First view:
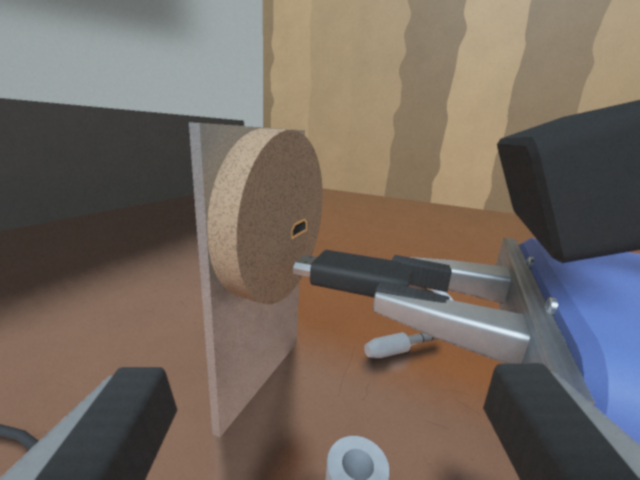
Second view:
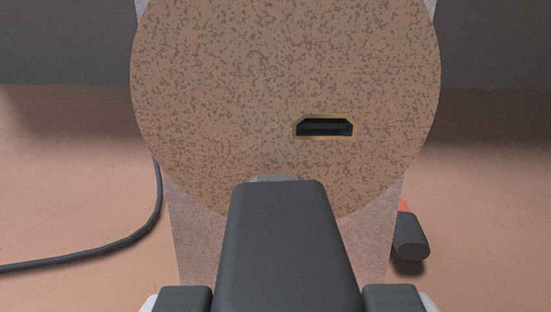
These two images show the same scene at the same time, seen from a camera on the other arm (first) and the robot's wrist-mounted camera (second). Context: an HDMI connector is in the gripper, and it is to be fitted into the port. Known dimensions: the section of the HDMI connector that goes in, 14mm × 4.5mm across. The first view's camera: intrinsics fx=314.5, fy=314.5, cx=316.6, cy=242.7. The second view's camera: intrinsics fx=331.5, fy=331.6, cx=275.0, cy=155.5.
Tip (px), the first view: [299, 262]
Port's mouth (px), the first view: [299, 227]
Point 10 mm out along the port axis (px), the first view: [318, 231]
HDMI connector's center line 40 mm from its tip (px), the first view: [389, 279]
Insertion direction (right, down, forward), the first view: [-0.92, -0.18, 0.36]
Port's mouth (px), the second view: [324, 127]
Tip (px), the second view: [277, 181]
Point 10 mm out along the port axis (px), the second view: [329, 142]
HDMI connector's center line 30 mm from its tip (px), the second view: [283, 265]
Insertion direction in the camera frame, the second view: [0.02, -0.42, 0.91]
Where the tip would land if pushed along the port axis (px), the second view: [277, 169]
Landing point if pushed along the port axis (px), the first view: [286, 259]

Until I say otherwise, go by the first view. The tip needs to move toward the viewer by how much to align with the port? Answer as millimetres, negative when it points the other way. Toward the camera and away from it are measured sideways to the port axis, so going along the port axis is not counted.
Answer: -6.6

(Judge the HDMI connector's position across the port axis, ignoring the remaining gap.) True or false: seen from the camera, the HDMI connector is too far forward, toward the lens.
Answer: True

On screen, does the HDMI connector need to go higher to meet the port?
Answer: Yes

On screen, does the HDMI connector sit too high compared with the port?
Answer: No

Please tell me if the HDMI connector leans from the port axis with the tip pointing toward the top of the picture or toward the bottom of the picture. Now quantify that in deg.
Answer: Down, 2.1°

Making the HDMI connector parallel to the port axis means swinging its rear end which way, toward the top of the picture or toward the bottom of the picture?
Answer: Down

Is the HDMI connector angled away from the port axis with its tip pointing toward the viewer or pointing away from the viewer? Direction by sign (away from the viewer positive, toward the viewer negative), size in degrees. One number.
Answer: -2.1

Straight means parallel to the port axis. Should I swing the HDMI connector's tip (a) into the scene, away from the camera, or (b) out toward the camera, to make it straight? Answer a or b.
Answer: a
